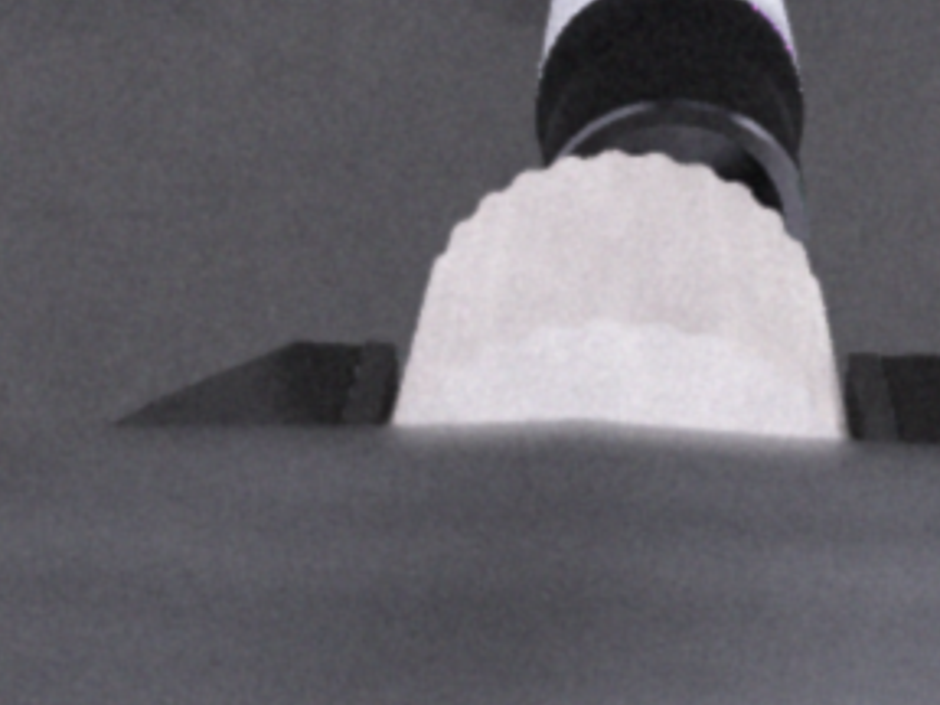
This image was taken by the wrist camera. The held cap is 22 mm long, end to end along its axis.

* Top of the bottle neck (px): (672, 228)
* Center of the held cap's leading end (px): (623, 333)
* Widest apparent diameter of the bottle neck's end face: 263 px
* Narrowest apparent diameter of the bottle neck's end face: 234 px
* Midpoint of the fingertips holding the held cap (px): (620, 421)
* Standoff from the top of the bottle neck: 18 mm
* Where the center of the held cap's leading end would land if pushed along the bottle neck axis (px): (627, 218)

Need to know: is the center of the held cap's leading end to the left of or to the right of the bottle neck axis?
Left

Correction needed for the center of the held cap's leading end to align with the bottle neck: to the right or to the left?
Right

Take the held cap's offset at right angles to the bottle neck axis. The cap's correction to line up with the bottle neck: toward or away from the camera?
Away
